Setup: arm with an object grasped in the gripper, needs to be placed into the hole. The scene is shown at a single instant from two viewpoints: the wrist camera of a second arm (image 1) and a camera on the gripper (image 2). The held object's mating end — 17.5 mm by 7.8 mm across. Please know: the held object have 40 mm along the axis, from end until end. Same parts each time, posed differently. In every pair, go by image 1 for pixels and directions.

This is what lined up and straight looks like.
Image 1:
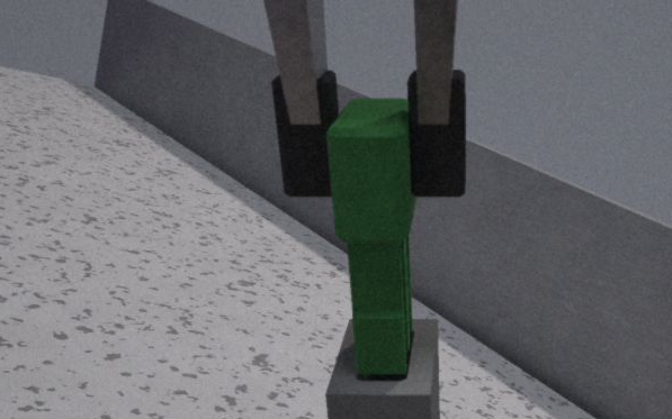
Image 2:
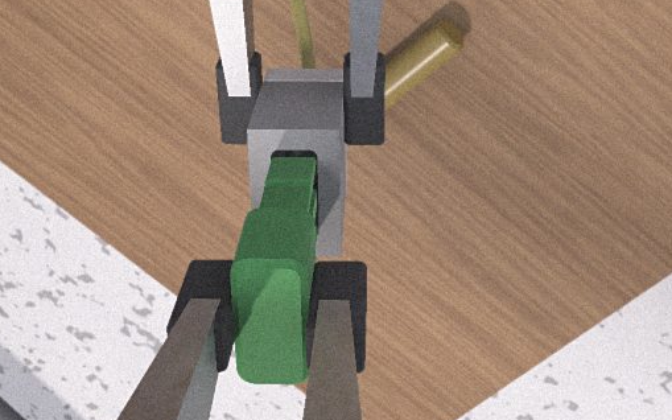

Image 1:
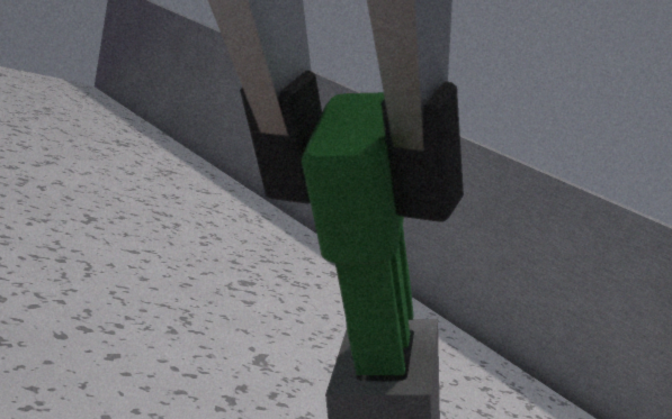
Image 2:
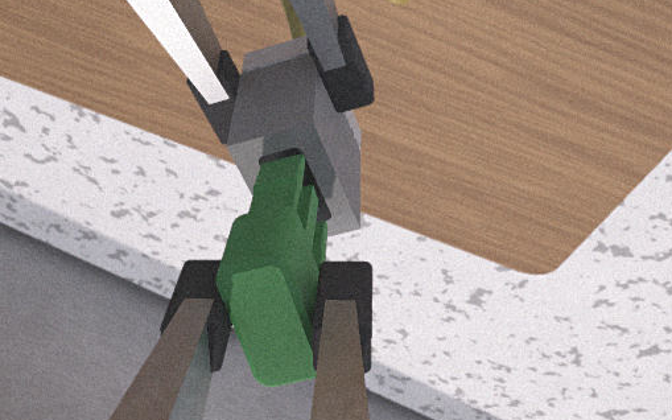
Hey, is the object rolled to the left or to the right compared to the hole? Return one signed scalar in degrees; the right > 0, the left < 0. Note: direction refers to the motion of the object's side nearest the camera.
-2
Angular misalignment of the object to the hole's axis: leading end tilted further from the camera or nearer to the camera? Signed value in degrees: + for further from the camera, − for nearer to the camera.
+12
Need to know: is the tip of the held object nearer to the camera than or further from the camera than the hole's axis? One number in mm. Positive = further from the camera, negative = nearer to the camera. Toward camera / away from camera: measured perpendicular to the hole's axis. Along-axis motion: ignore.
+0.1
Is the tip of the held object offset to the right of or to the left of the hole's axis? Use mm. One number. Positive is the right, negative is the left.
+0.1

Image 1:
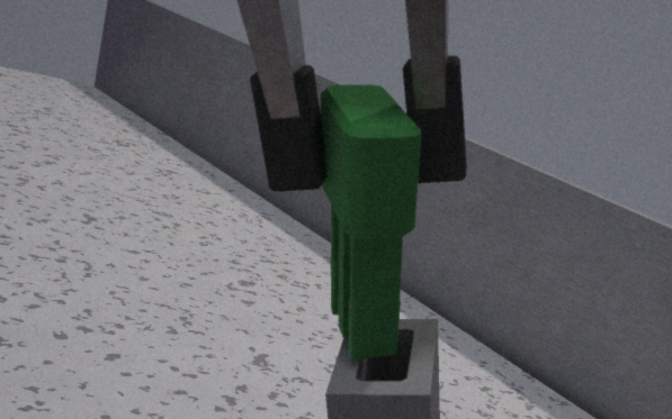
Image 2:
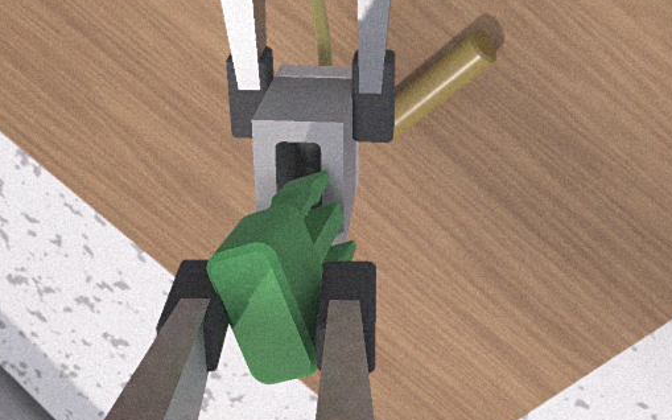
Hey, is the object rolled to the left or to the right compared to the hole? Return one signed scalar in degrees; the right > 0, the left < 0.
+21
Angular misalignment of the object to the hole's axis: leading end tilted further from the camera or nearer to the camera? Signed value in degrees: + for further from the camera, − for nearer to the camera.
+6
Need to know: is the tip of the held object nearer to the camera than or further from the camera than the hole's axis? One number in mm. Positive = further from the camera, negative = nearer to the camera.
+5.1
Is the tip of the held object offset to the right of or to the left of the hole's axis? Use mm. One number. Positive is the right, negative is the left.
-3.8
